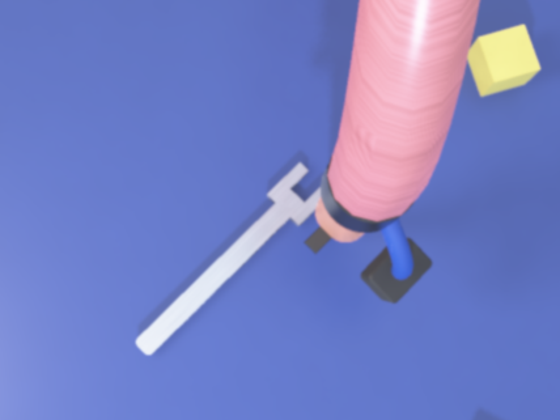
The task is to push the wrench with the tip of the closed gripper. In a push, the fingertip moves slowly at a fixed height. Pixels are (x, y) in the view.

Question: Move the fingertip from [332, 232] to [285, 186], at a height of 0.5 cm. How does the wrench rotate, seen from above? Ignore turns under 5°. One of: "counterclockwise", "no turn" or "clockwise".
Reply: counterclockwise
